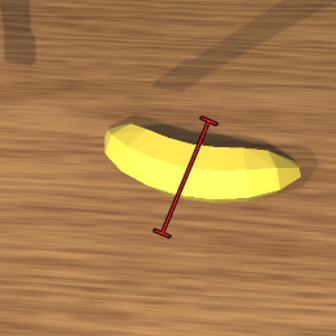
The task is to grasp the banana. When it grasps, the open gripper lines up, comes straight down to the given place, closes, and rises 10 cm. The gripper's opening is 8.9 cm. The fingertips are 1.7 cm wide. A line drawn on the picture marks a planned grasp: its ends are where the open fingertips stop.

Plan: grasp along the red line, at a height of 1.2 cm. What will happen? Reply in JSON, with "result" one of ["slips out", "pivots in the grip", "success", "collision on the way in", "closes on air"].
{"result": "success"}
